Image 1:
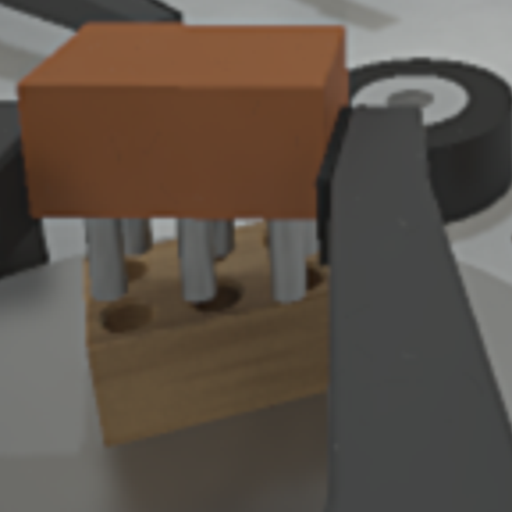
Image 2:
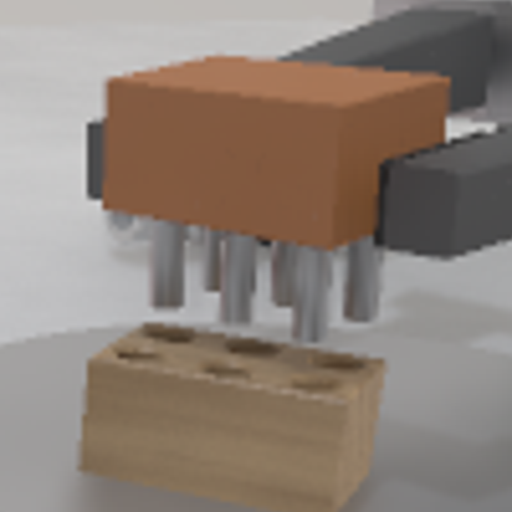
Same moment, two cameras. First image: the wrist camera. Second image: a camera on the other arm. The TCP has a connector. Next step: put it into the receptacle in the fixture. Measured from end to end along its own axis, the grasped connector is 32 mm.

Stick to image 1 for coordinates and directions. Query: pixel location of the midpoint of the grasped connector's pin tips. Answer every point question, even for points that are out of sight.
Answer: [209, 269]
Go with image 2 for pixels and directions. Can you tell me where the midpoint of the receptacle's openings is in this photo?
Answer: [239, 357]
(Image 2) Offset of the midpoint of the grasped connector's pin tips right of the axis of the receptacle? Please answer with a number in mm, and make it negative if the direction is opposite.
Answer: 2.2
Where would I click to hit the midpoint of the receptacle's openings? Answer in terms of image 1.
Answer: [210, 272]
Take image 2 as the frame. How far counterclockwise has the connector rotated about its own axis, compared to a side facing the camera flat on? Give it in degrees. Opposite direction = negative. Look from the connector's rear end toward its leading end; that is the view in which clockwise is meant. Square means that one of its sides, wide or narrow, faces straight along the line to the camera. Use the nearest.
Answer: -35
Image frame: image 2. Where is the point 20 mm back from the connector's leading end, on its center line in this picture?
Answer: [269, 168]
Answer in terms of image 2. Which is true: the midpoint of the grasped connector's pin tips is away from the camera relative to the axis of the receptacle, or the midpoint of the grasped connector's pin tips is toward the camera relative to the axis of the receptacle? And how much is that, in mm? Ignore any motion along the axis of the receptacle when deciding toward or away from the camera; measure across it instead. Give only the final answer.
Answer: 6.9 mm away
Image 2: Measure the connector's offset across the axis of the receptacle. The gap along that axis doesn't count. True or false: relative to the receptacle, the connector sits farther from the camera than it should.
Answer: True
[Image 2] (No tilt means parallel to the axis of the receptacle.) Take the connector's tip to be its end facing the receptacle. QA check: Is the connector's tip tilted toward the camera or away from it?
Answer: The tip is tilted 3° away from the camera.
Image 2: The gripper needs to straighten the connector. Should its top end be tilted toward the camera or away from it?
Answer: away
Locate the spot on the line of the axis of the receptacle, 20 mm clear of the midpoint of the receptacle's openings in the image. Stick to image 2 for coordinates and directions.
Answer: [257, 213]
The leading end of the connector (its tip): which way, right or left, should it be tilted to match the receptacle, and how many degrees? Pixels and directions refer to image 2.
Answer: Left, 4°
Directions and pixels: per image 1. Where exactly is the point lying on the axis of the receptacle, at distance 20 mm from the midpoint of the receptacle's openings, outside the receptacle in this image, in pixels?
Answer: [194, 151]
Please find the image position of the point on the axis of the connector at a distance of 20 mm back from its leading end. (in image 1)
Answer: [200, 137]
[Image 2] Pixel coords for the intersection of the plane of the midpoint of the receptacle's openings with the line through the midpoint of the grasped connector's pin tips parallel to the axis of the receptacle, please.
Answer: [256, 346]
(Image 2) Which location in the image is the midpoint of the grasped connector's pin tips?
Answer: [261, 311]
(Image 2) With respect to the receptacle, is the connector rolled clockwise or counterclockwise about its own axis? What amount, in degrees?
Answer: 20° clockwise
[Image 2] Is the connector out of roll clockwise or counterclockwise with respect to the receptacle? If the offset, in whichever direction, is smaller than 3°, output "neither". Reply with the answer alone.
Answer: Clockwise
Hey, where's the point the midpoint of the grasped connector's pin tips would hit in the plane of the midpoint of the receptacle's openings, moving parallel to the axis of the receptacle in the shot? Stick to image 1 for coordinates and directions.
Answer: [213, 300]
